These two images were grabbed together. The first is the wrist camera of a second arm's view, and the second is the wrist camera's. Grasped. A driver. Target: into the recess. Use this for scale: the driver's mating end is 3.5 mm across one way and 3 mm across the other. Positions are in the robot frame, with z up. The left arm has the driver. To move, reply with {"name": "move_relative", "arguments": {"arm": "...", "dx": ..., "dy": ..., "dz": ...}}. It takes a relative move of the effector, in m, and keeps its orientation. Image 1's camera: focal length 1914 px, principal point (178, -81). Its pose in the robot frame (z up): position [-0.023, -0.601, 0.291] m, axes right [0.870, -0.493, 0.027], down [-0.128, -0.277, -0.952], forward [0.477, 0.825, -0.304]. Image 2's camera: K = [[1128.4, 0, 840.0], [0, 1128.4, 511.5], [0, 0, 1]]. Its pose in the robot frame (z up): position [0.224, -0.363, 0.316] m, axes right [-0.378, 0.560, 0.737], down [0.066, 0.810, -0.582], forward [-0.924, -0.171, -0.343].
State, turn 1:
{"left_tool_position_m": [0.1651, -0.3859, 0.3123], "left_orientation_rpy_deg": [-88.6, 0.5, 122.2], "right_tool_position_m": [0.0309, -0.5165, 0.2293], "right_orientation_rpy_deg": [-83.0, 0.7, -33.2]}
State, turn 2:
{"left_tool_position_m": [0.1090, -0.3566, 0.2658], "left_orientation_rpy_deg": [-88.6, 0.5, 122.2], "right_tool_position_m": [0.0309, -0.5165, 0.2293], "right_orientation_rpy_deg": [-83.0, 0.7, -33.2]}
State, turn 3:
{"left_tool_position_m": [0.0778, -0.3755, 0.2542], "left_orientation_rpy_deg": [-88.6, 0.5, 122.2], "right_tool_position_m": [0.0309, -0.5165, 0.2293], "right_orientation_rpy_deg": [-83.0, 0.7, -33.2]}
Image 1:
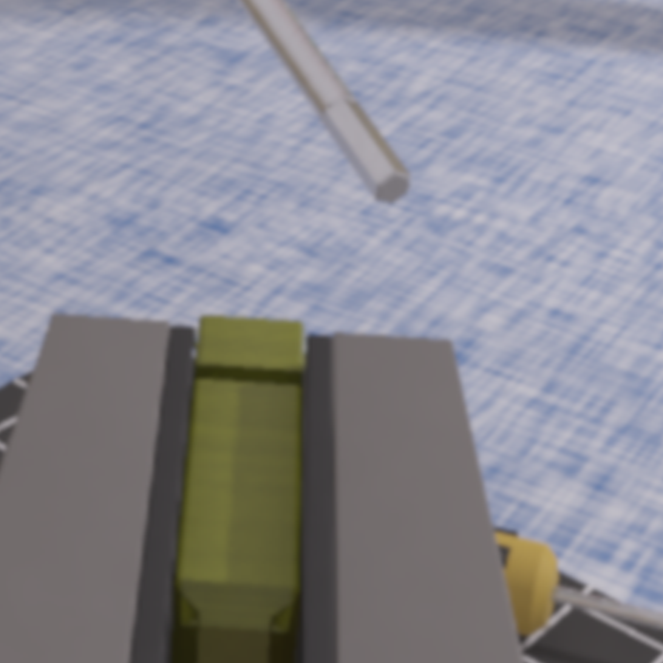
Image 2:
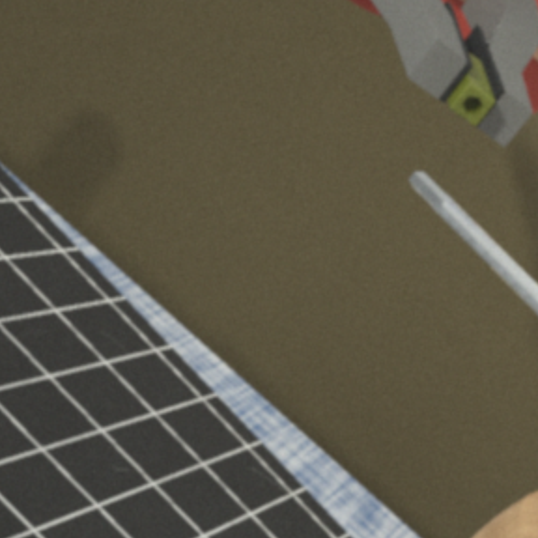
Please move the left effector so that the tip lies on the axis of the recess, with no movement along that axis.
{"name": "move_relative", "arguments": {"arm": "left", "dx": -0.0095, "dy": 0.0049, "dz": 0.0087}}

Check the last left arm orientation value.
[-88.6, 0.5, 122.2]

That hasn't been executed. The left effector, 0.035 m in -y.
{"name": "move_relative", "arguments": {"arm": "left", "dx": 0.0000, "dy": -0.0350, "dz": 0.0000}}
